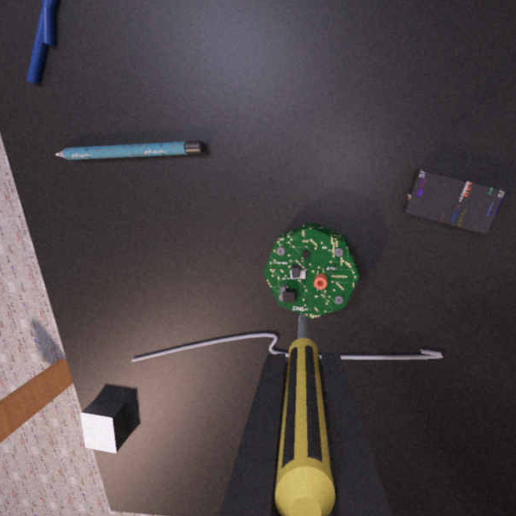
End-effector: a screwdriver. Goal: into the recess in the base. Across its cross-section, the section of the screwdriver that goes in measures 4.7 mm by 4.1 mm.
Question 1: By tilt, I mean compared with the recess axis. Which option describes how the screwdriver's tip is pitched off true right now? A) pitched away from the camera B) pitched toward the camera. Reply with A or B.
A
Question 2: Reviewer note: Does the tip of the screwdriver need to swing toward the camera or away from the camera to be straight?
The tip needs to swing 12.9° toward the camera.
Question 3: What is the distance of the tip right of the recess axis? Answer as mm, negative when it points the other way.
-5.8
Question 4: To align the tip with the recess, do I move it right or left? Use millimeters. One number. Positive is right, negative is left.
+5.8
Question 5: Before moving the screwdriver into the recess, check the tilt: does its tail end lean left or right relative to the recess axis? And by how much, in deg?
6.1° right
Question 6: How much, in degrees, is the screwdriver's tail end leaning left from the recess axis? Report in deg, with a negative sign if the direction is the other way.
-6.1
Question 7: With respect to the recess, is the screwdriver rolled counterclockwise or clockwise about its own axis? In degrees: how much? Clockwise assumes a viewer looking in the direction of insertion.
Can't tell exactly from this view: somewhere between 7.0° clockwise and 30.0° counterclockwise. A closer look or another angle would help.
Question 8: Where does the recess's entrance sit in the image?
(320, 283)
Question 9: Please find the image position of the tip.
(302, 317)
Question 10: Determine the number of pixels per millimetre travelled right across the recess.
1.4
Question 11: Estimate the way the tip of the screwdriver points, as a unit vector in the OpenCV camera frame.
[-0.02, 0.01, 1.00]
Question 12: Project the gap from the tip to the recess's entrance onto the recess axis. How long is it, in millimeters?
42.9 mm
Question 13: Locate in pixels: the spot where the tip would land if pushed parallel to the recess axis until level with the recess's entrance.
(311, 283)
